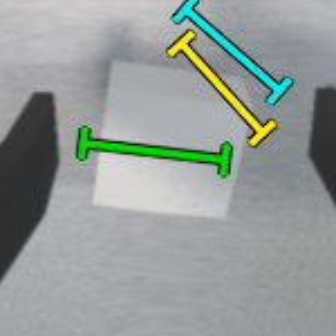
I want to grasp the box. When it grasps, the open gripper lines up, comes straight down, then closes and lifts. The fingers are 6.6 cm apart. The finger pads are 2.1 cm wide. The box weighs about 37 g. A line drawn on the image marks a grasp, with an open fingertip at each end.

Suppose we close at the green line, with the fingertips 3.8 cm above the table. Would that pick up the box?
No
